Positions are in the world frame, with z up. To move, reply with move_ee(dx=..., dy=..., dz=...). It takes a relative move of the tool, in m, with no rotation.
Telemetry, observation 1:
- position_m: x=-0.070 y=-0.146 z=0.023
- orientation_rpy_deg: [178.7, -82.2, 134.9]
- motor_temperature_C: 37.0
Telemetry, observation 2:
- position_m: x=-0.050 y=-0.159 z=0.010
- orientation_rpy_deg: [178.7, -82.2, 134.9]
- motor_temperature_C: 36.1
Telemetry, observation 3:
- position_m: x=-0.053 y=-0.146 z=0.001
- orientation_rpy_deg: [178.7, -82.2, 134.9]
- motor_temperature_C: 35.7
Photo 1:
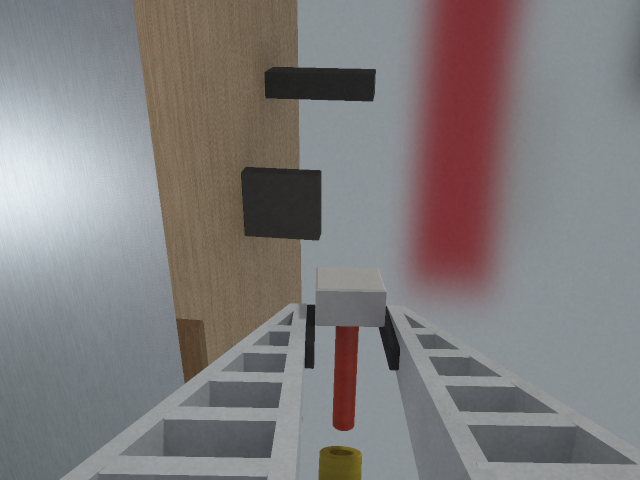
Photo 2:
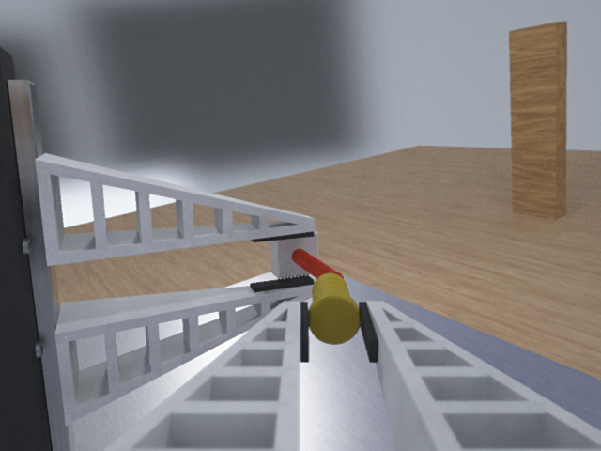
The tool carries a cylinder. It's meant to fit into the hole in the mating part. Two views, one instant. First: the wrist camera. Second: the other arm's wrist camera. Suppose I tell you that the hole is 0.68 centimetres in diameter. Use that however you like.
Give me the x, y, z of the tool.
x=-0.053 y=-0.146 z=0.001

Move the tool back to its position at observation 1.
move_ee(dx=-0.017, dy=0.000, dz=0.022)

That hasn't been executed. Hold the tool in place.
move_ee(dx=0.000, dy=0.000, dz=0.000)
